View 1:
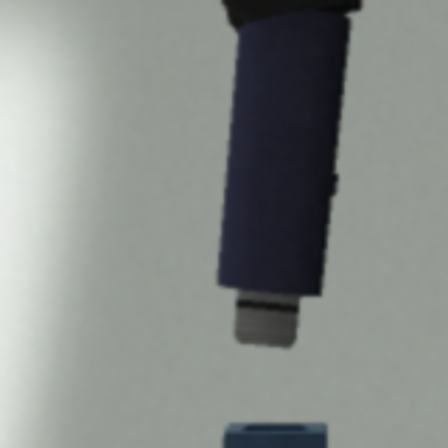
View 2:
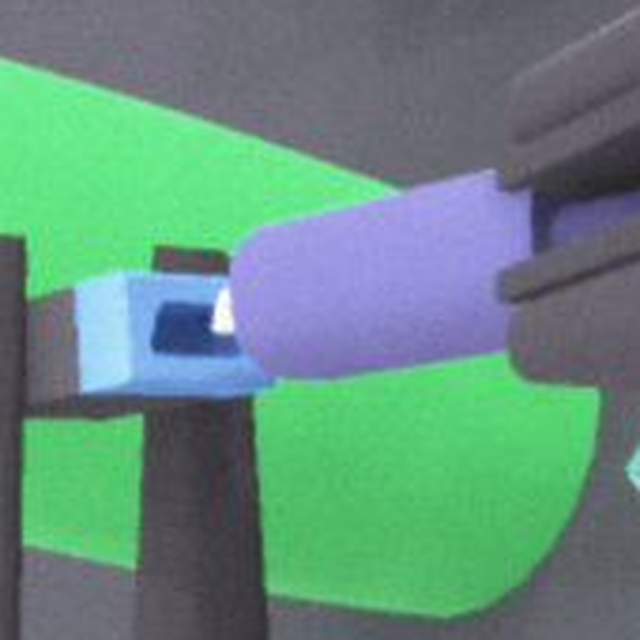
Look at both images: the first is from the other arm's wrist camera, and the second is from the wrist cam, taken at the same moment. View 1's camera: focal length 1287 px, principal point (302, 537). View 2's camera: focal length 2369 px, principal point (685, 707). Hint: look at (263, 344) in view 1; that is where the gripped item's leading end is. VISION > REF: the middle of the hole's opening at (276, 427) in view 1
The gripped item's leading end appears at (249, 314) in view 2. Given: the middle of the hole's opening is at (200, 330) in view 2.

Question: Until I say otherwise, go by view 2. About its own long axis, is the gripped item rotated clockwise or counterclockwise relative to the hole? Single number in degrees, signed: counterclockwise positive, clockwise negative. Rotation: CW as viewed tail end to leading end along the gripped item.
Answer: 2
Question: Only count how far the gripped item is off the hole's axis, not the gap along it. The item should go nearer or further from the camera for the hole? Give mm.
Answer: Further, 1 mm.
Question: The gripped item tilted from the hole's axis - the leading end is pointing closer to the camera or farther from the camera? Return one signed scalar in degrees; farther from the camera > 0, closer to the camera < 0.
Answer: -6
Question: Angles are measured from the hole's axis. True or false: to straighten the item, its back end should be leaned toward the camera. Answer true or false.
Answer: true
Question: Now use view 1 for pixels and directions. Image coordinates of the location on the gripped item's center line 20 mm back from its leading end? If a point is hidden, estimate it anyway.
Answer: (281, 167)
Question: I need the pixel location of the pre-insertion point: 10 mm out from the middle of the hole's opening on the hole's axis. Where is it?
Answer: (275, 342)
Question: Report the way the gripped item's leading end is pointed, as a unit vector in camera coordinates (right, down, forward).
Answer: [-0.11, 0.96, 0.26]
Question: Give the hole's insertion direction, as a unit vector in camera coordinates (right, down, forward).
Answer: [0.00, 0.96, 0.26]
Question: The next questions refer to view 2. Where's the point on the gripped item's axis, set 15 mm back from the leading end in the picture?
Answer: (384, 286)
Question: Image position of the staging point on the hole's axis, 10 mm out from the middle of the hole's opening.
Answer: (268, 313)
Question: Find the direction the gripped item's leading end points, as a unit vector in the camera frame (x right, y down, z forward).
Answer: [-0.71, 0.00, 0.70]
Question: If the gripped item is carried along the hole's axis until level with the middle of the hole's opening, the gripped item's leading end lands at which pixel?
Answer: (183, 330)
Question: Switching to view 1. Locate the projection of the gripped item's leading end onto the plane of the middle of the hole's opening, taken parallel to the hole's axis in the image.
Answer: (264, 427)
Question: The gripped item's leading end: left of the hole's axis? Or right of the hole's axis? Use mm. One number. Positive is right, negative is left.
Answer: -1
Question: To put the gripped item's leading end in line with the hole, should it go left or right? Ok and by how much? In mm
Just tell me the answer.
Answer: 1 mm right
